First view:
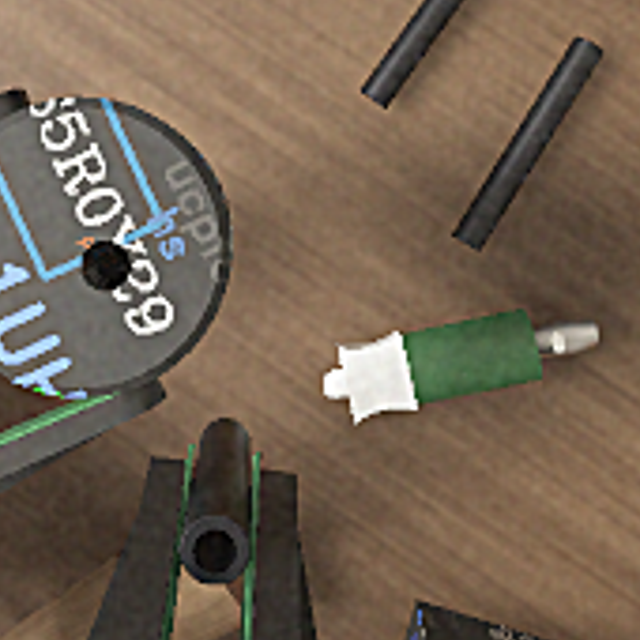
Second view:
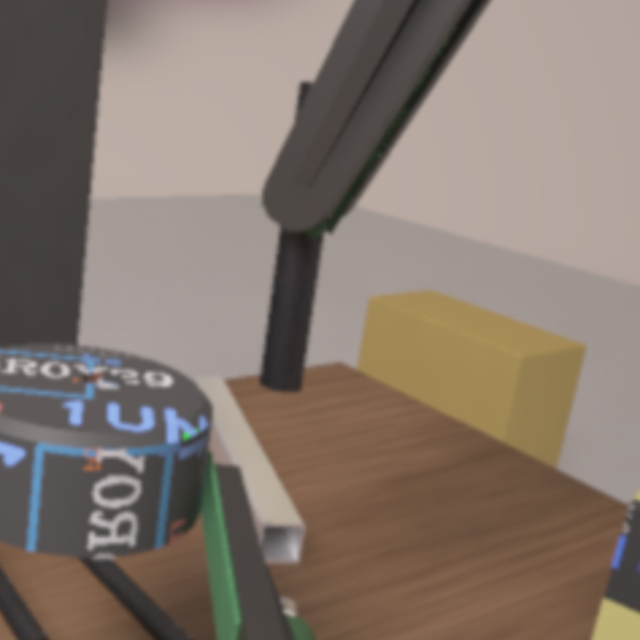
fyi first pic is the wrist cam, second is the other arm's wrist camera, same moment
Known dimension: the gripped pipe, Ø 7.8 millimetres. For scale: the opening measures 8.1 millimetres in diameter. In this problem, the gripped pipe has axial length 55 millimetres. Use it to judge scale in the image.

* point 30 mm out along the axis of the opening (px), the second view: [119, 215]
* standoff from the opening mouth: 0 mm

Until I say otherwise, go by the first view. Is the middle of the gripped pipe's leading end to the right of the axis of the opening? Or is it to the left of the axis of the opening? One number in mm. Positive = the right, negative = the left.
19
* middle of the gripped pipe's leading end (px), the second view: [280, 385]
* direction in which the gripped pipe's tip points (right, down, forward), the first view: [0.04, 0.00, 1.00]
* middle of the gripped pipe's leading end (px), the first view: [225, 442]
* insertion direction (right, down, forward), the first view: [0.04, 0.00, 1.00]

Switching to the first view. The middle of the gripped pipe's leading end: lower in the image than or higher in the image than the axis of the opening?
lower

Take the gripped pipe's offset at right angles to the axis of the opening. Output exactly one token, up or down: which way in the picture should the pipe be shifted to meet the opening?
up
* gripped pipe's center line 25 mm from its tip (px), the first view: [221, 482]
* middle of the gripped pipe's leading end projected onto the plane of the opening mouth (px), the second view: [280, 387]
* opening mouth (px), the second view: [103, 379]
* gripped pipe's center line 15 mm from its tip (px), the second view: [291, 307]
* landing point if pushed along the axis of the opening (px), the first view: [225, 442]
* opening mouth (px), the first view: [105, 265]

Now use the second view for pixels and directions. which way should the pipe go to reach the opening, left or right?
left
